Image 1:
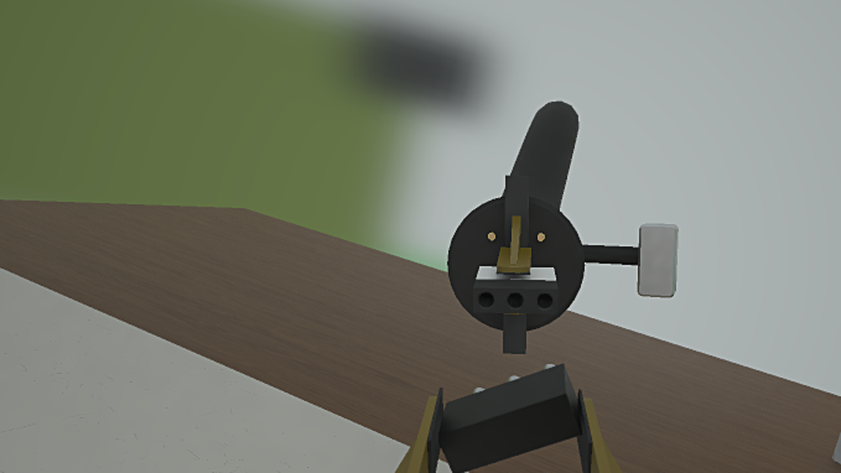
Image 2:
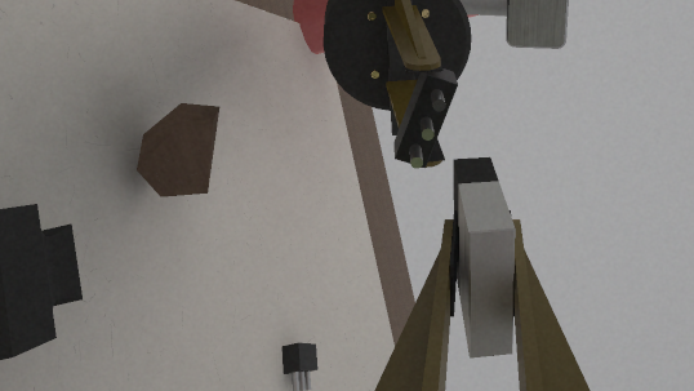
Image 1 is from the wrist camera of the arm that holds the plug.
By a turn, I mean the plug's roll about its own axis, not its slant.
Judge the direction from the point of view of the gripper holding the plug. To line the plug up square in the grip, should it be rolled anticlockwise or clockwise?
clockwise
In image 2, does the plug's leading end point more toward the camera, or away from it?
toward
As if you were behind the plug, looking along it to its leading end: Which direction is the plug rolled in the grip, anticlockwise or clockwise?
anticlockwise
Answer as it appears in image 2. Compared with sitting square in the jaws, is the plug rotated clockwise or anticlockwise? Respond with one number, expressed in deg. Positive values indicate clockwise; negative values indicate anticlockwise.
21.9
